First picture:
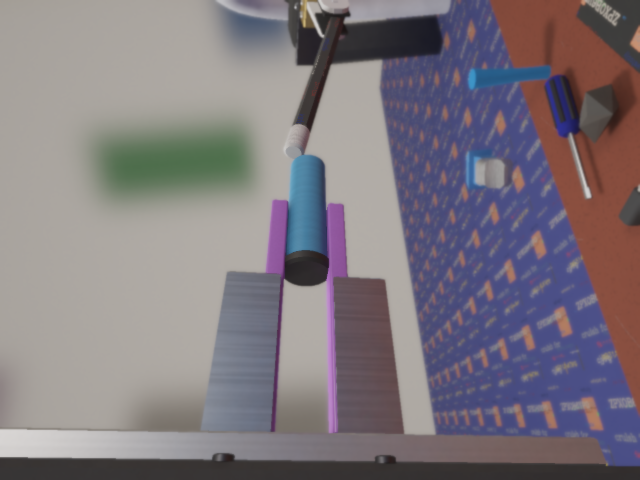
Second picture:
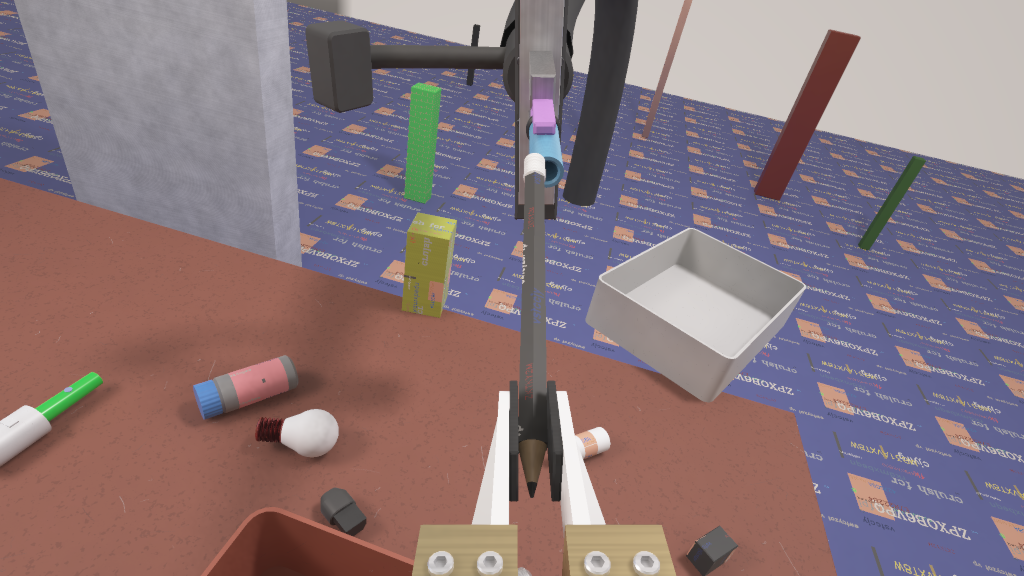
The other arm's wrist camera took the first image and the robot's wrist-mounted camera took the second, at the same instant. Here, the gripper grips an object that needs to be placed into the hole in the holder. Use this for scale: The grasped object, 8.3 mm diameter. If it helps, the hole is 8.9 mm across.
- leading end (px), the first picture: [293, 152]
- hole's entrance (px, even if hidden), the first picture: [308, 168]
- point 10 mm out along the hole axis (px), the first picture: [308, 151]
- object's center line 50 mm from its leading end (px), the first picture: [316, 82]
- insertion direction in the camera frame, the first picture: [0.01, 0.79, -0.62]
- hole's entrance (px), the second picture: [546, 172]
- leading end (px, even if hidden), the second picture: [534, 160]
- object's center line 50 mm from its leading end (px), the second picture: [533, 246]
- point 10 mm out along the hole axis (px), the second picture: [547, 183]
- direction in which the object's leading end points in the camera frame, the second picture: [0.03, -0.73, 0.68]
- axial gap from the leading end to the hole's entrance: 2.3 mm
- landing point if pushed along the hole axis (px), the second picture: [534, 158]
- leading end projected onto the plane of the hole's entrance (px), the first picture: [293, 156]
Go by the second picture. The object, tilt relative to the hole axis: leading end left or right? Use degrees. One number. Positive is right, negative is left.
+2
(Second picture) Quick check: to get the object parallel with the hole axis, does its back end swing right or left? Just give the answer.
right
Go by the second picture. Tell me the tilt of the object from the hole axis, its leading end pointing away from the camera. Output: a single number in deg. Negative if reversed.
-10
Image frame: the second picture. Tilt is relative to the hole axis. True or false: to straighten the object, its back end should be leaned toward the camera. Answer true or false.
true
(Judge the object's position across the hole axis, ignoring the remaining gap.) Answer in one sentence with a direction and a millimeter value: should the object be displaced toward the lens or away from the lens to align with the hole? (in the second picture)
It should be displaced 6.5 mm away from the lens.
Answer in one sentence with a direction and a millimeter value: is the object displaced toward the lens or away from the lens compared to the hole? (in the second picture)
It is displaced 6.5 mm toward the lens.
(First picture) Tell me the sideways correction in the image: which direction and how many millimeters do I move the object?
Right, 5.9 mm
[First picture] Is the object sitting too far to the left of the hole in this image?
Yes
